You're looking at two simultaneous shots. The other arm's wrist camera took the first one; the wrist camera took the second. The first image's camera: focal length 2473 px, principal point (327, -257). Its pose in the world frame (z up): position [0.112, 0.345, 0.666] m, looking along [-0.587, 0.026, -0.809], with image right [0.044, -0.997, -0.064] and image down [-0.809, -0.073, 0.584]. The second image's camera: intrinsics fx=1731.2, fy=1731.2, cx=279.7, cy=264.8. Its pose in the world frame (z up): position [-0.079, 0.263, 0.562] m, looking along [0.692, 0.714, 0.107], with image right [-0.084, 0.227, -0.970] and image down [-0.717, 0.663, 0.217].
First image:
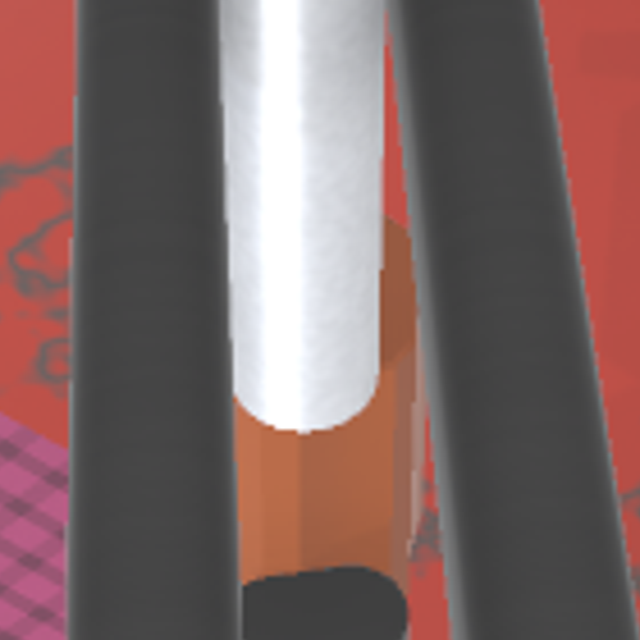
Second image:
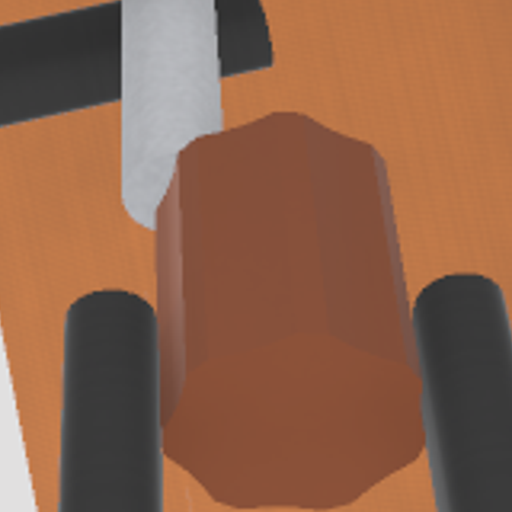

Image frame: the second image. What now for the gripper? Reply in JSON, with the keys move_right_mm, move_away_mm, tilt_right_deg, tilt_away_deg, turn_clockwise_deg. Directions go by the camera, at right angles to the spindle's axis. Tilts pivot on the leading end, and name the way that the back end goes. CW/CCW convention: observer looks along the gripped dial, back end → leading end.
{"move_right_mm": -7.2, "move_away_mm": -0.7, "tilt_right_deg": 0, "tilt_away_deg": 0, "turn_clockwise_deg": 0}
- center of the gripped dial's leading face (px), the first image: (272, 279)
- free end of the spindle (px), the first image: (304, 371)
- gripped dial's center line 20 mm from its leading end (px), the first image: (276, 516)
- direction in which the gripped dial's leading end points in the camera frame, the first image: [0.00, -0.82, -0.58]
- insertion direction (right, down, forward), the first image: [0.00, -0.82, -0.58]
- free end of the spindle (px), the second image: (174, 194)
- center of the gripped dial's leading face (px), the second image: (275, 203)
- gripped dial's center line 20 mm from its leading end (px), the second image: (294, 410)
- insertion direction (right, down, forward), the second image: [-0.07, -0.69, 0.72]
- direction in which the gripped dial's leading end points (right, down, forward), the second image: [-0.07, -0.69, 0.72]
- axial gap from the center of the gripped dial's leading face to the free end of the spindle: 1 mm
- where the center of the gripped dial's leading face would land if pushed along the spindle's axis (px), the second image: (274, 195)
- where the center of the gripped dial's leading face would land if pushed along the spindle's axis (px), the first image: (272, 268)
